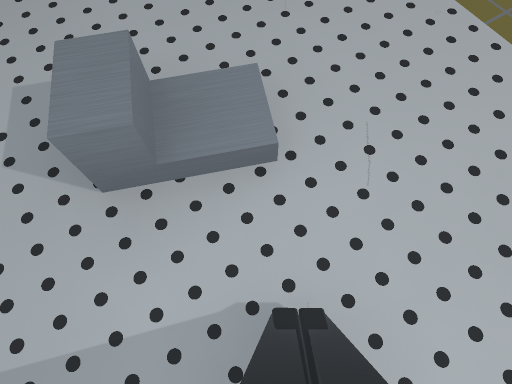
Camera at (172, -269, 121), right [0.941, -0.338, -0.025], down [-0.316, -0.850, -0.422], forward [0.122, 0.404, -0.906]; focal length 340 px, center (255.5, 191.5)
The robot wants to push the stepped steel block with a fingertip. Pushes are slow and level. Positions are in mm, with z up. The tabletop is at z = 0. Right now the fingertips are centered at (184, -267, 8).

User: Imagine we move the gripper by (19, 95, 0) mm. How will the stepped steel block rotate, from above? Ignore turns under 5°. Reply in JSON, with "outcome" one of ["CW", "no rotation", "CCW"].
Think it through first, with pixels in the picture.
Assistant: The push goes from (297, 328) to (252, 88).
In the picture, it goes mostly up.
The center of mass is at (155, 117). Projected to the push's height, it's at (159, 127).
The push's line passes right of the center of mass.
Pushing up, right of the center of mass, turns it counterclockwise.
Answer: {"outcome": "CCW"}
